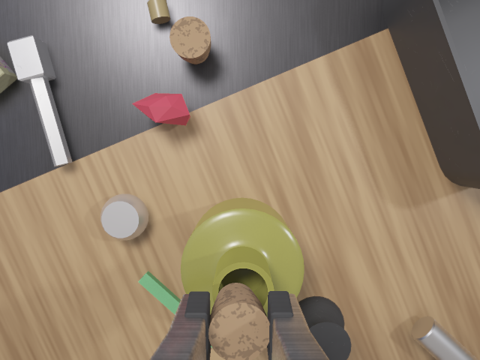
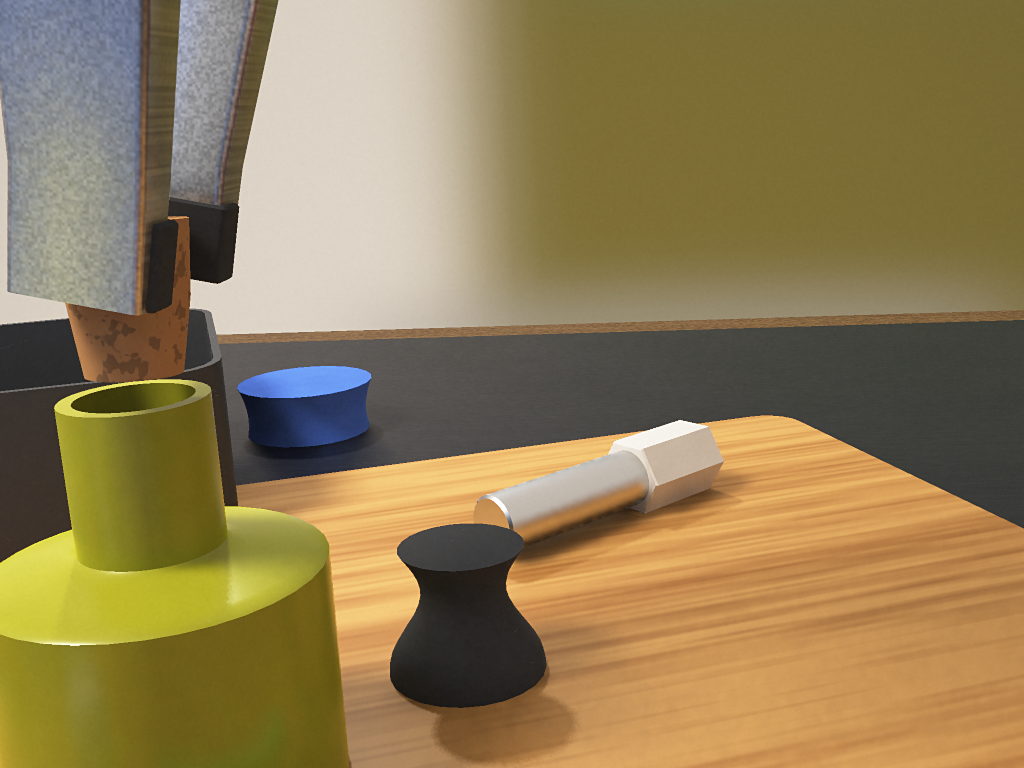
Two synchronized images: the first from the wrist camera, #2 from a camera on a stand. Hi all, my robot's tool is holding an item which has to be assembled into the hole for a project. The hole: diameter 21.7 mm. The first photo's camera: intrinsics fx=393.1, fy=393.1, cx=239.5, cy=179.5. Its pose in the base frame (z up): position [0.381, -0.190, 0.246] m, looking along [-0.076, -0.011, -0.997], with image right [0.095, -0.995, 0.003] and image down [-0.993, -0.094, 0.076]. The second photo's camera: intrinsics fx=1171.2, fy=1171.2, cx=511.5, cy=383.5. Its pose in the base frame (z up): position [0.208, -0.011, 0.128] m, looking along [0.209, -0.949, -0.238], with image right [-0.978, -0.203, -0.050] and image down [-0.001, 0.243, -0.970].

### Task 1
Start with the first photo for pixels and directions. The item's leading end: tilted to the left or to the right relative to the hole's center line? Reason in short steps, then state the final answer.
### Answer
Leading end at (235, 302)
20 mm back along its center line: (238, 323)
If it were straight, that would be at (235, 322)
The difference has a component of 3.2 px to the right
At about 2.67 px/mm, that's 3.2 / 2.67 = 1.2 mm
Its rear end leans asin(1.2 / 20) = 3° that way, so its leading end points to the left
Final answer: Left
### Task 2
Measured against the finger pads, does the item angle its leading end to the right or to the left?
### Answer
Left
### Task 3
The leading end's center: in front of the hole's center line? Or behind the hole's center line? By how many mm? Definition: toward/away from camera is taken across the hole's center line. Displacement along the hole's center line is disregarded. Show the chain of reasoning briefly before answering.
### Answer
The first photo: leading end at (235, 302), hole at (243, 292)
The second photo: leading end at (134, 373), hole at (134, 397)
Let g be the gap along the axis, d the offset away from the first photo's camera, and s the offset to the right in the first photo
s ≈ -3.2 mm
In the first photo it looks 3.8 mm out along the axis: 0.35 g + 0.94 d + 0.02 s = 3.8
In the second photo it looks 4.1 mm out along the axis: 0.98 g - 0.09 d + 0.2 s = 4.1
Solving: g = 5.0 mm, d = 2.2 mm
Final answer: Behind, 2.2 mm
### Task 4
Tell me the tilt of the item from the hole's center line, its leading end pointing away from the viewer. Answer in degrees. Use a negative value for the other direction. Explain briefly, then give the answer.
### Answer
Leading end at (235, 302)
20 mm back along its center line: (238, 323)
If it were straight, that would be at (235, 322)
The difference has a component of 1.2 px away from the viewer
At about 2.58 px/mm, that's 1.2 / 2.58 = 0.5 mm
Its rear end leans asin(0.5 / 20) = 1° that way, so its leading end points toward the viewer
Final answer: -1
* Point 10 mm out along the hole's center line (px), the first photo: (243, 301)
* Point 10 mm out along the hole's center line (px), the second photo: (127, 343)
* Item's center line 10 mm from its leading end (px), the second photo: (130, 317)
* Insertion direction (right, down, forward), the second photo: [0.05, 0.97, 0.24]
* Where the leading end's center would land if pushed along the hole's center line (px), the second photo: (138, 401)
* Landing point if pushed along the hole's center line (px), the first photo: (235, 297)
